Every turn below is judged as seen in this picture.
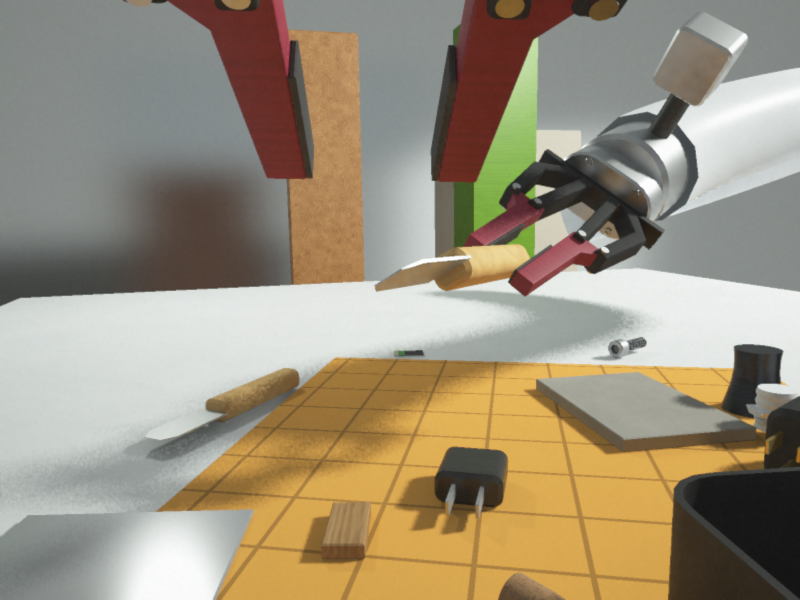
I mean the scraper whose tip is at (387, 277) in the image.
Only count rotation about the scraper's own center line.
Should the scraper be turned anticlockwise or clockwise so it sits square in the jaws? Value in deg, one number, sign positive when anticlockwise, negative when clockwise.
24
